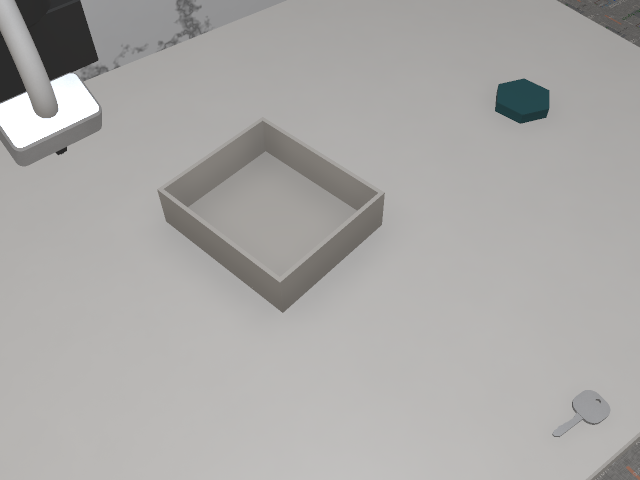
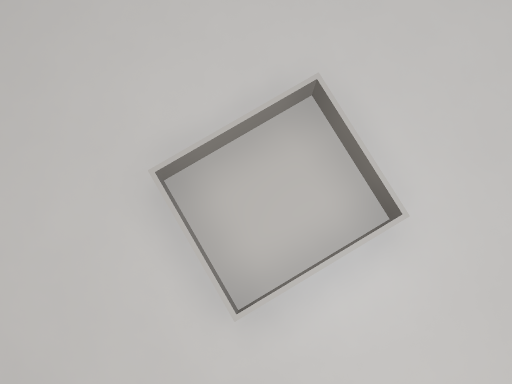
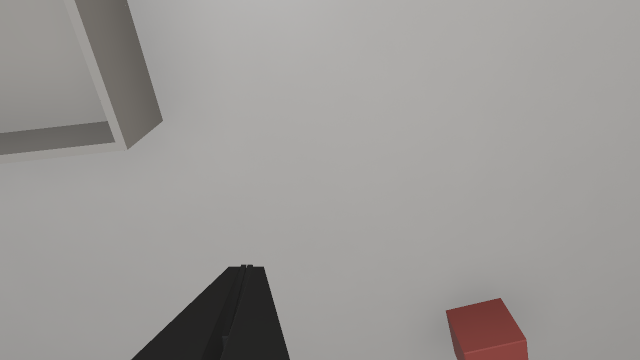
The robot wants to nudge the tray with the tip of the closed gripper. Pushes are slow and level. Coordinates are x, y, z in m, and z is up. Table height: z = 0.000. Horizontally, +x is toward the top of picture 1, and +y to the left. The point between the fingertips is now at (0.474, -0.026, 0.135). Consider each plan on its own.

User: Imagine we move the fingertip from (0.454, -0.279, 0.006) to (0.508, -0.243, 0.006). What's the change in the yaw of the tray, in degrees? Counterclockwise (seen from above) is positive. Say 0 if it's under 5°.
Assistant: 12

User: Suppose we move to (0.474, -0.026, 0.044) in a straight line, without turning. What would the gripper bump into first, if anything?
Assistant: Nothing

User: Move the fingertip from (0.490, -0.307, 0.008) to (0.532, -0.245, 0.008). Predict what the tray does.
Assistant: It slides, and turns counterclockwise by about 15° (seen from above).
